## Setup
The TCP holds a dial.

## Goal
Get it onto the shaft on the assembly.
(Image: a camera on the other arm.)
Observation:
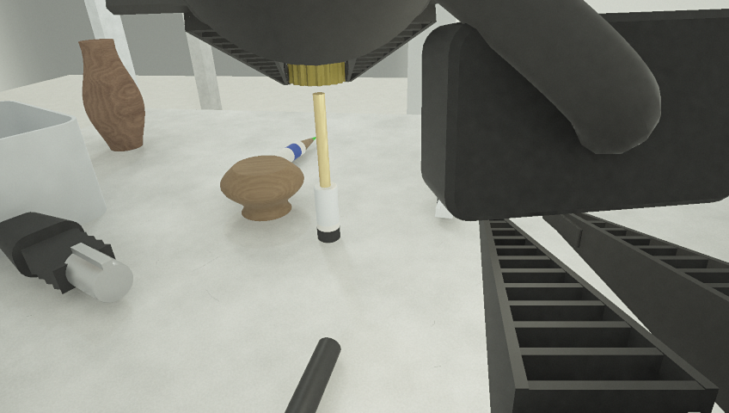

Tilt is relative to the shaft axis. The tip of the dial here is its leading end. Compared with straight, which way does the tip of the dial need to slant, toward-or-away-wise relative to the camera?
Away from the camera
